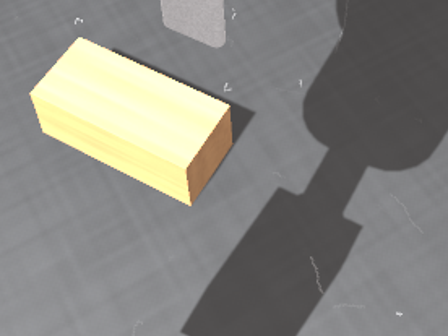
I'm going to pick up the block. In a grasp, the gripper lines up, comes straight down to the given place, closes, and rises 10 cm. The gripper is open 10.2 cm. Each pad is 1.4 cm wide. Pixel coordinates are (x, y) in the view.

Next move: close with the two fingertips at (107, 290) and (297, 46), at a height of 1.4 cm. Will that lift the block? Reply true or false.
true
